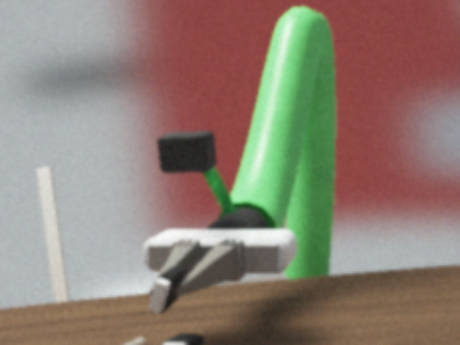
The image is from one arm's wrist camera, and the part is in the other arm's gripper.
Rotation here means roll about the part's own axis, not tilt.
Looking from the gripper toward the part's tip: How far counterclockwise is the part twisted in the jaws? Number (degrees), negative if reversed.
+20
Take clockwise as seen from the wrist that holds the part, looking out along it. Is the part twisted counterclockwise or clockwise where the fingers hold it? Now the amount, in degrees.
Counterclockwise, 20°
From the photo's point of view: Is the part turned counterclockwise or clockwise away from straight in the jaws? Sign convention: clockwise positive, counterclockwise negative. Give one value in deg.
+20
